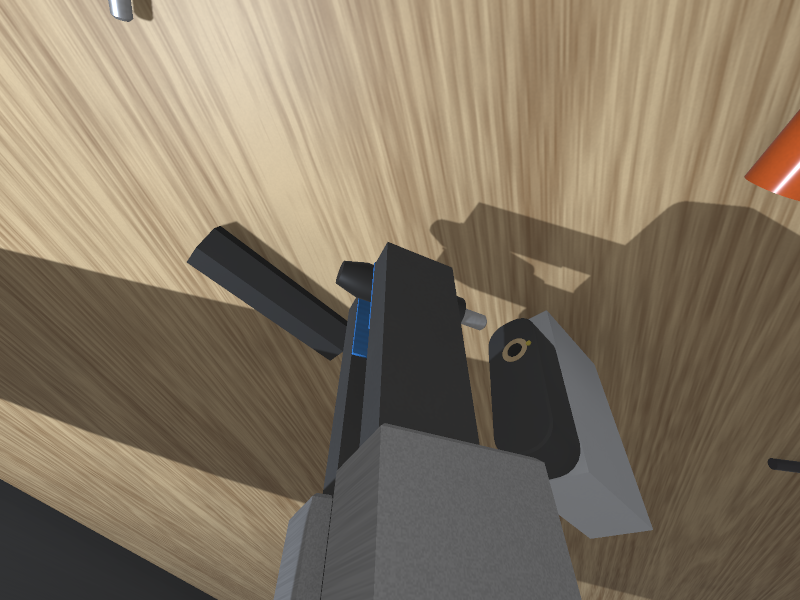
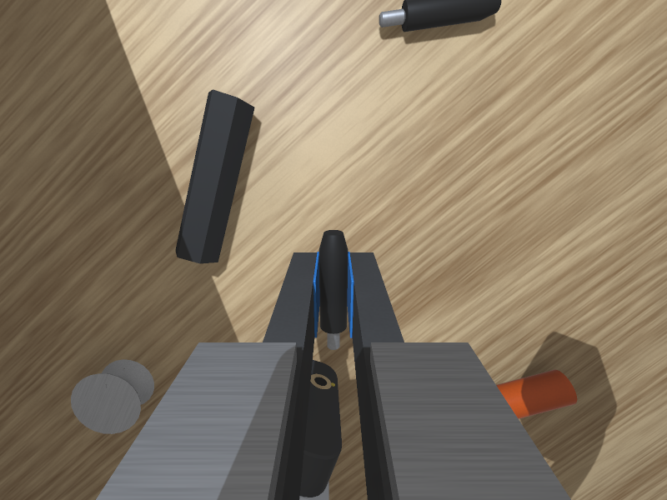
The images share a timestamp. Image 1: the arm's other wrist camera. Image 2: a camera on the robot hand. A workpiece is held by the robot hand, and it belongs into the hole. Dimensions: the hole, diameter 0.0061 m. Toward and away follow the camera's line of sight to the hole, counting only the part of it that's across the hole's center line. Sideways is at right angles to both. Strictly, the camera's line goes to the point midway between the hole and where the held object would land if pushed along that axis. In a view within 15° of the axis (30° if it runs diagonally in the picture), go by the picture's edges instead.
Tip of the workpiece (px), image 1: (483, 323)
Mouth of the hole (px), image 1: (514, 349)
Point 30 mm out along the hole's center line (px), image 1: (463, 299)
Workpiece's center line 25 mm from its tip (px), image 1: (419, 300)
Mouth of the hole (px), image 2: (320, 381)
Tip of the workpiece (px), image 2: (333, 347)
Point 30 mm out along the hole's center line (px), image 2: (343, 322)
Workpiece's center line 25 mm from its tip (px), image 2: (333, 296)
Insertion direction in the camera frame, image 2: [-0.33, 0.93, 0.17]
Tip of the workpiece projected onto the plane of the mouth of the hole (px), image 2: (319, 383)
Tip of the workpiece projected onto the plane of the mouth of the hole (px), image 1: (514, 353)
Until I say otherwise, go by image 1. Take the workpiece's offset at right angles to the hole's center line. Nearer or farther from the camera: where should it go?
farther
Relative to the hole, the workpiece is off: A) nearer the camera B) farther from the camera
A
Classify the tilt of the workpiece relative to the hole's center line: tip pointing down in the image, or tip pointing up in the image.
Up
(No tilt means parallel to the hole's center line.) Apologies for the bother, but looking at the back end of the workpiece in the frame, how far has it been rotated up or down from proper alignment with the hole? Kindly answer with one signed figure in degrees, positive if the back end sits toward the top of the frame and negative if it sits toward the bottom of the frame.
-22°
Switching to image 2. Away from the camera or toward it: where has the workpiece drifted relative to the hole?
Toward it
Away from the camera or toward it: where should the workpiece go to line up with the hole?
Away from it
